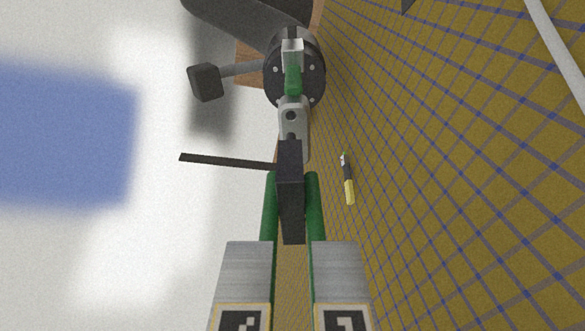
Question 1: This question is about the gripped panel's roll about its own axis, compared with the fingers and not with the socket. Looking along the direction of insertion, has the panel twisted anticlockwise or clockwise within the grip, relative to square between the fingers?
anticlockwise
